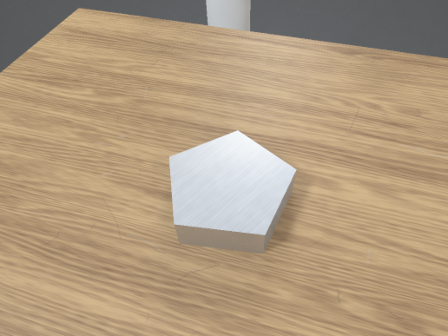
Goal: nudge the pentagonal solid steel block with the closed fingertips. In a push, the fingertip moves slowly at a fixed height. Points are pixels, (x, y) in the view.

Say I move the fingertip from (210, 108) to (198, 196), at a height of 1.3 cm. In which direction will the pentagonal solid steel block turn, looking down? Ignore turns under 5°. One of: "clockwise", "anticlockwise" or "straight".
anticlockwise
